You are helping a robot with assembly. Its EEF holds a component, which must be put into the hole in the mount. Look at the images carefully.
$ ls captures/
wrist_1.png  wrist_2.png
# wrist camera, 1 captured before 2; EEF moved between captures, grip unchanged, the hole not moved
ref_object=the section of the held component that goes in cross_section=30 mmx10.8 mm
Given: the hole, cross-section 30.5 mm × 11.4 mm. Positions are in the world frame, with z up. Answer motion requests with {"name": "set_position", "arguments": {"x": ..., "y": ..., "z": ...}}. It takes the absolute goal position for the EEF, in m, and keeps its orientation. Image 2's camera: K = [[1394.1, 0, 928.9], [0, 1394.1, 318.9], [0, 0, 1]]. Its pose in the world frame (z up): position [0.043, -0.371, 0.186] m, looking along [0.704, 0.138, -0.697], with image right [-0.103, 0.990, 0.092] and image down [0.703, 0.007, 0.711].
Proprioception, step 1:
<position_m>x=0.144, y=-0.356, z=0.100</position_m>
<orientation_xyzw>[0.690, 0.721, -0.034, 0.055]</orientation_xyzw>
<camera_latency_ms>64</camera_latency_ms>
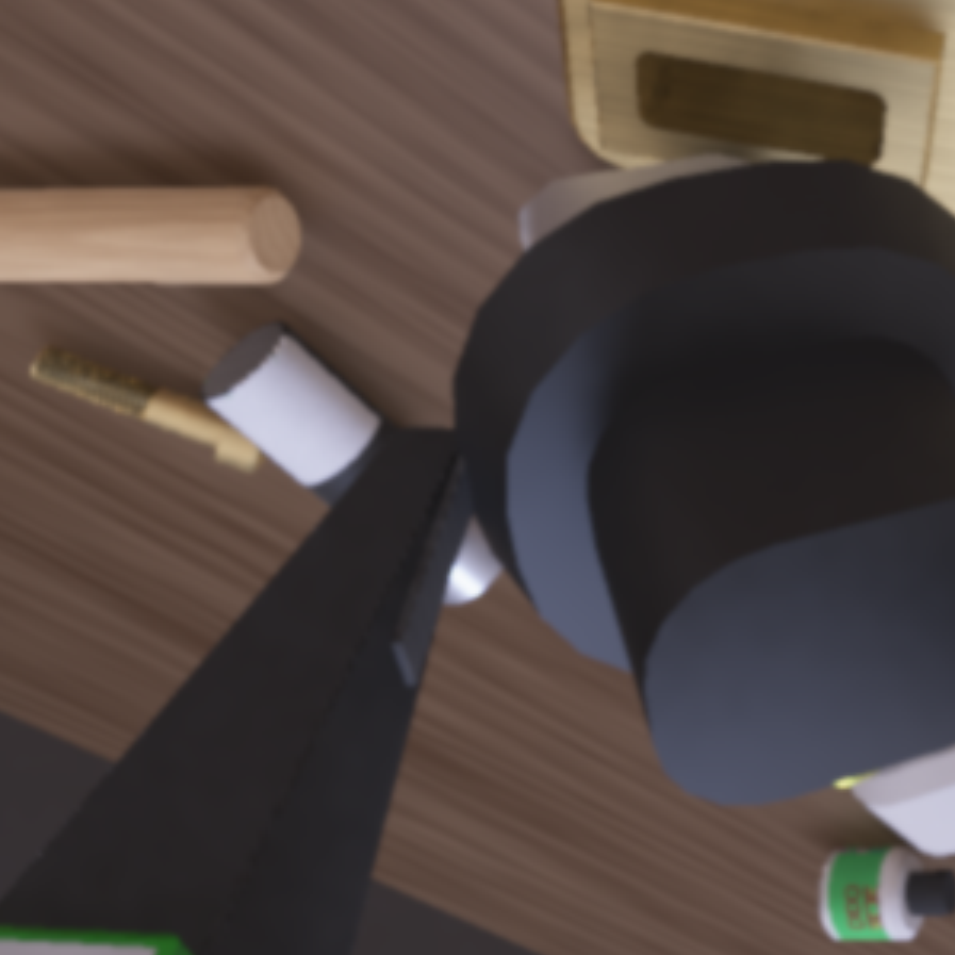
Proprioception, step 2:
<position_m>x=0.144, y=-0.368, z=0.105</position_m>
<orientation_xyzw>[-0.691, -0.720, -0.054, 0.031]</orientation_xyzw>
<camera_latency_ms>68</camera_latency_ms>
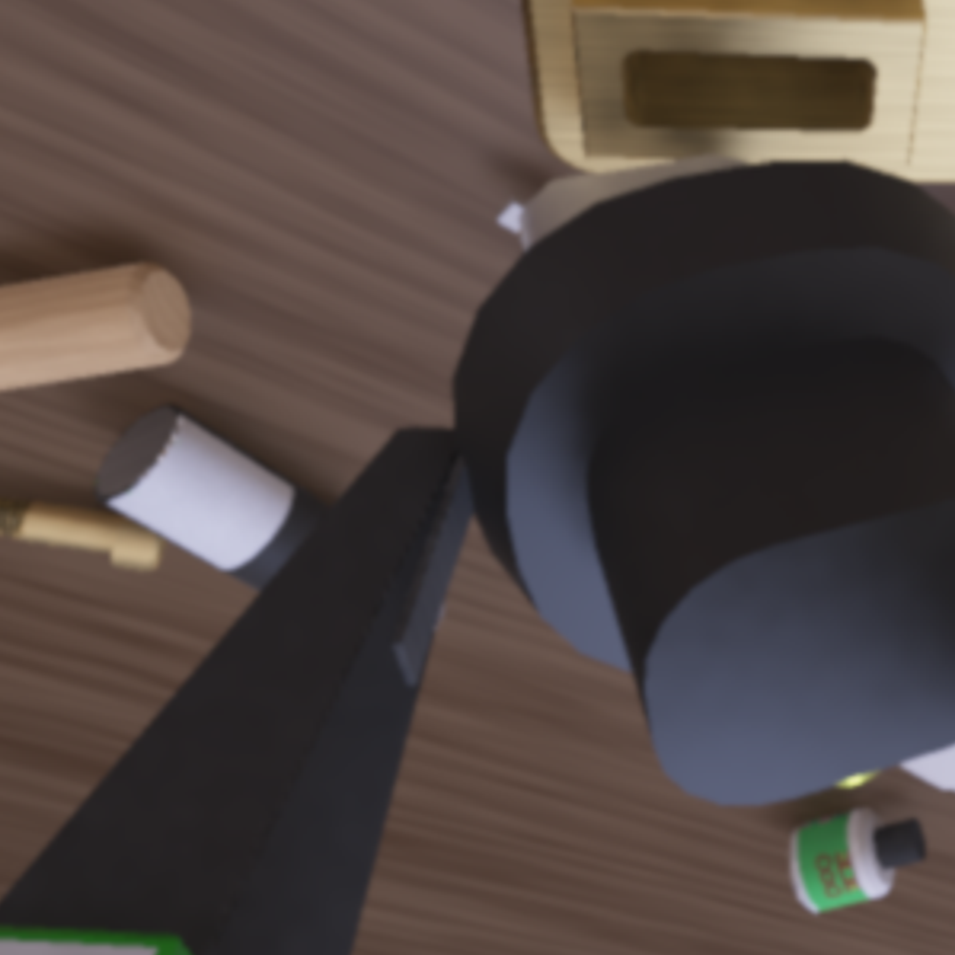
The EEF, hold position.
{"name": "set_position", "arguments": {"x": 0.144, "y": -0.368, "z": 0.105}}
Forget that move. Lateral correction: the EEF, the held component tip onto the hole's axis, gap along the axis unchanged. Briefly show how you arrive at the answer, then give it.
Now at x=0.144, y=-0.368, z=0.105
Move by x=-0.012, y=0.014, z=0.000
x: 0.144 - 0.012 = 0.132
y: -0.368 + 0.014 = -0.354
z: 0.105 + 0.000 = 0.105
Answer: {"name": "set_position", "arguments": {"x": 0.132, "y": -0.354, "z": 0.105}}
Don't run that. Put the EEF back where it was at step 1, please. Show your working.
Now at x=0.144, y=-0.368, z=0.105
Move by x=0.000, y=0.012, z=-0.005
x: 0.144 + 0.000 = 0.144
y: -0.368 + 0.012 = -0.356
z: 0.105 - 0.005 = 0.100
Answer: {"name": "set_position", "arguments": {"x": 0.144, "y": -0.356, "z": 0.100}}
